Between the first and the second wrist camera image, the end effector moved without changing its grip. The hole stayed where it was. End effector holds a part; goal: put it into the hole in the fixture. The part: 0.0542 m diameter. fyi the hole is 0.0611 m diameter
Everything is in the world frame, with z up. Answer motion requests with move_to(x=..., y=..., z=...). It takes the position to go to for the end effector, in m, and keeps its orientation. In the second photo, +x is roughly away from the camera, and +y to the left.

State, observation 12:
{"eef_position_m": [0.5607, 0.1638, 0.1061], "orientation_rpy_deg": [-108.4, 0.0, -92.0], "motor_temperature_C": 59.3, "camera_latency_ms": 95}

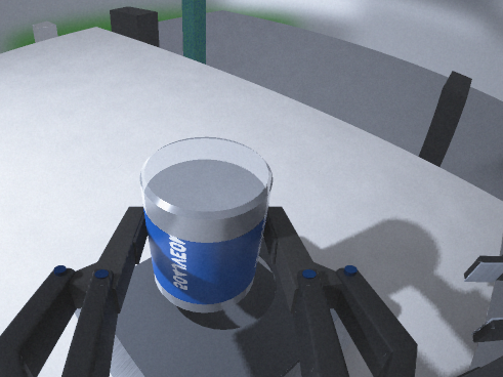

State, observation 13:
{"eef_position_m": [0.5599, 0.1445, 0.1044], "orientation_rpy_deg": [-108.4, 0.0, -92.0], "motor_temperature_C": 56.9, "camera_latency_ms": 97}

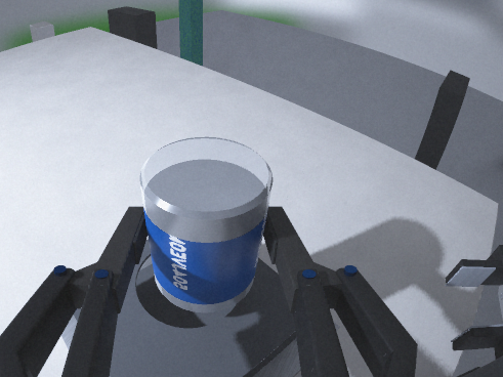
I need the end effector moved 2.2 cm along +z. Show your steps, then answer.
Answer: Now at [0.5599, 0.1445, 0.1044]
Move by [0.0000, 0.0000, 0.0220]
x: 0.5599 + 0.0000 = 0.5599
y: 0.1445 + 0.0000 = 0.1445
z: 0.1044 + 0.0220 = 0.1264
Answer: move_to(x=0.5599, y=0.1445, z=0.1264)

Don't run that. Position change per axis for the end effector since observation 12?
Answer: [-0.0008, -0.0193, -0.0017]

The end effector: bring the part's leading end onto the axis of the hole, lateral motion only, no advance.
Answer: move_to(x=0.5601, y=0.1533, z=0.1044)
